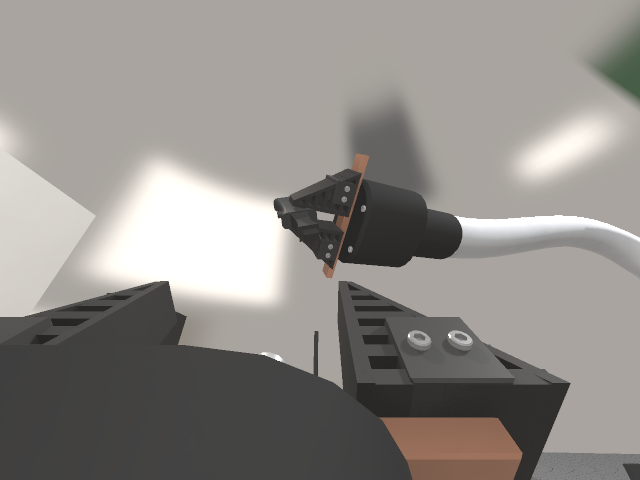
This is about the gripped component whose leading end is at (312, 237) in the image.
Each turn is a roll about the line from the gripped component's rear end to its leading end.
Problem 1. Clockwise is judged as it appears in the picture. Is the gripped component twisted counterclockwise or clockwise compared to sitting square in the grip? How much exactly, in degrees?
Counterclockwise, 18°
